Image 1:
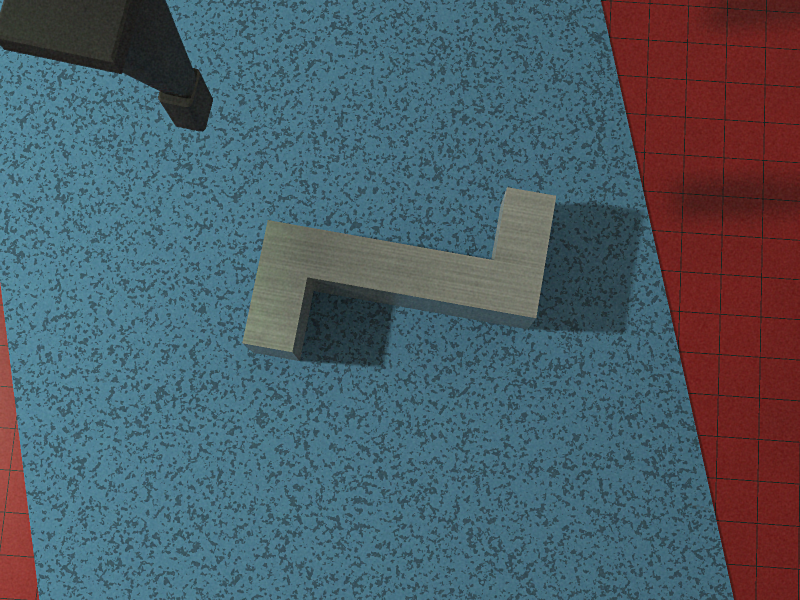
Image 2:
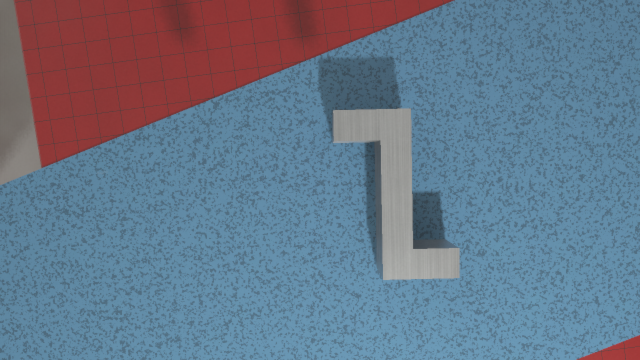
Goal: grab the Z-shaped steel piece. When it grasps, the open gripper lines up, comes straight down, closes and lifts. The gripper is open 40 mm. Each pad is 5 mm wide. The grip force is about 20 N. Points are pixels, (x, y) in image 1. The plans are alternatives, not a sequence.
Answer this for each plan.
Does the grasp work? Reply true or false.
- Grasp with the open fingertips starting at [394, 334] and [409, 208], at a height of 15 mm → true
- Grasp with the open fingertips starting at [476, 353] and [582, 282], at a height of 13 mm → false
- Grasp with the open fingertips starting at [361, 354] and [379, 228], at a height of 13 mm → true
